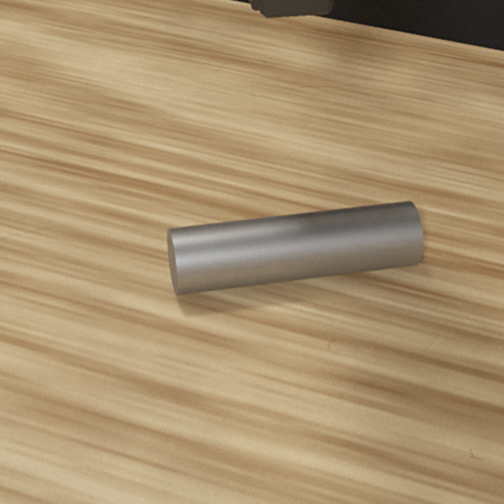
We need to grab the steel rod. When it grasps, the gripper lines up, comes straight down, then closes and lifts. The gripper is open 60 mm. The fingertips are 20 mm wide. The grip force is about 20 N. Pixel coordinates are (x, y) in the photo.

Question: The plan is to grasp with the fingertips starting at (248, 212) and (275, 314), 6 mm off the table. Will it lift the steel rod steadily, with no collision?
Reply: Yes
